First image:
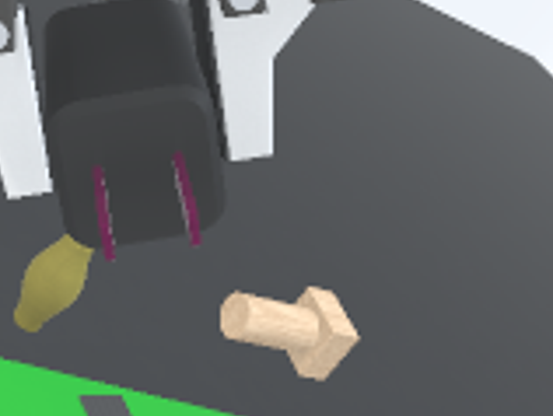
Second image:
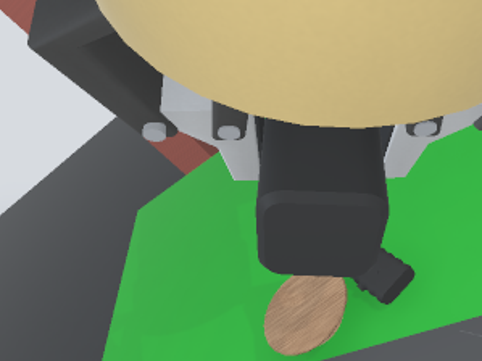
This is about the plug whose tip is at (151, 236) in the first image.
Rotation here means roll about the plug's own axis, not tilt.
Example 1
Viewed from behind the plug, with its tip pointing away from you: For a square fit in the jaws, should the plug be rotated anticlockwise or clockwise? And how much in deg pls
anticlockwise, 1.8 deg
